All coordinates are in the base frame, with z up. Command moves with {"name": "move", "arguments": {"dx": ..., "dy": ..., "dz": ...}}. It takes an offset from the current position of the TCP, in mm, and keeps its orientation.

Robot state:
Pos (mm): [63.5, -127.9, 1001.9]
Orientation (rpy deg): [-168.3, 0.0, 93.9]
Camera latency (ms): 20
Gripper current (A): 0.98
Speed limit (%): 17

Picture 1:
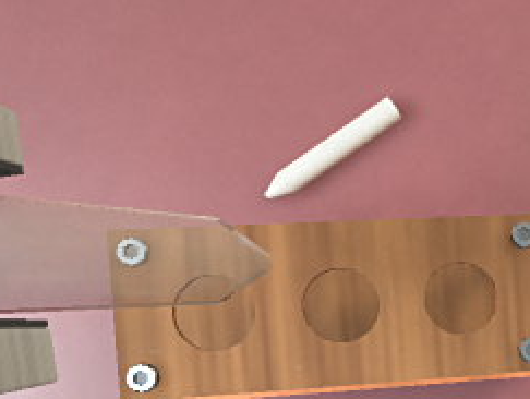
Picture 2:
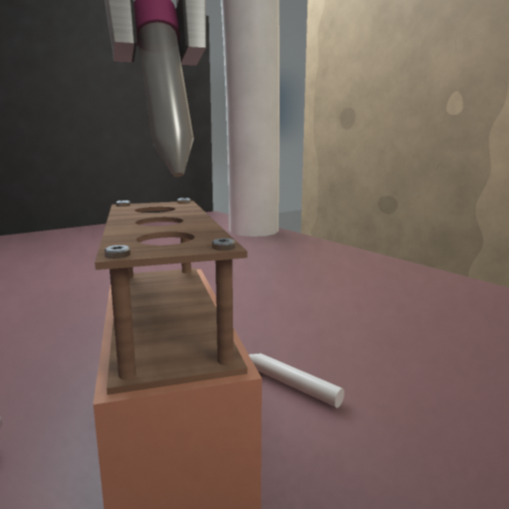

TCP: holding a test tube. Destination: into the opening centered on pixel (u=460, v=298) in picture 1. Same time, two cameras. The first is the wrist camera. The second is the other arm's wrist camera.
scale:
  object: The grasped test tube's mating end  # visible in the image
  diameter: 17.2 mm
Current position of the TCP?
[63.5, -127.9, 1001.9]
